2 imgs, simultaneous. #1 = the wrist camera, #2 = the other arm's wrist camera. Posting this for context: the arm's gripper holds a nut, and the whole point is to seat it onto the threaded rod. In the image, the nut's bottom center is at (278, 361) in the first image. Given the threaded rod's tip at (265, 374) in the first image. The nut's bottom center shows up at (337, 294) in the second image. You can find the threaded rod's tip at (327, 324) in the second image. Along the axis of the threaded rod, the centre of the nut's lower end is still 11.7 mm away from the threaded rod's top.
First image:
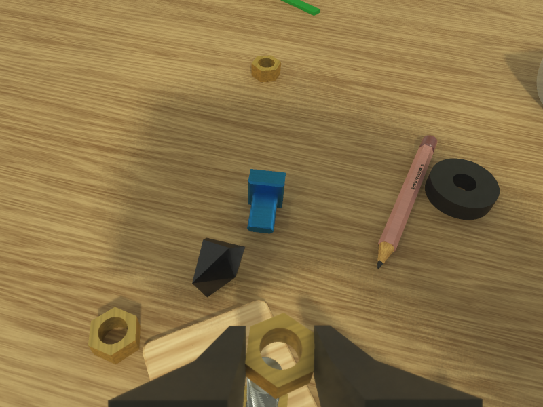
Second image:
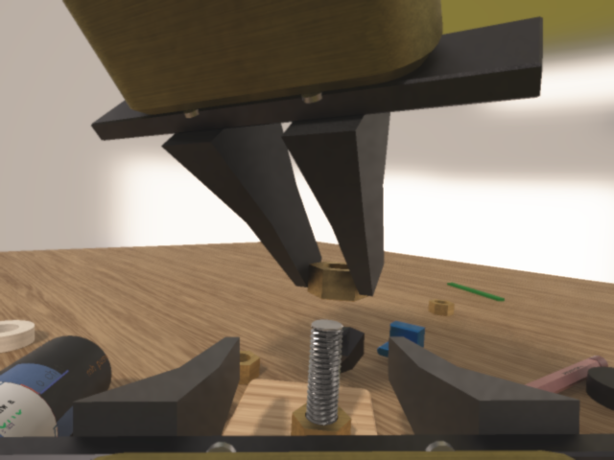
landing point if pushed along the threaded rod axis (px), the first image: (276, 375)
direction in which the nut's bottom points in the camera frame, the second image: [-0.06, 1.00, 0.06]
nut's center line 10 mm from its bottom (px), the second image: (339, 266)
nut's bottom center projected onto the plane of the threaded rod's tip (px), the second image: (335, 326)
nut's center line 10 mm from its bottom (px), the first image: (280, 348)
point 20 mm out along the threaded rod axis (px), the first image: (268, 349)
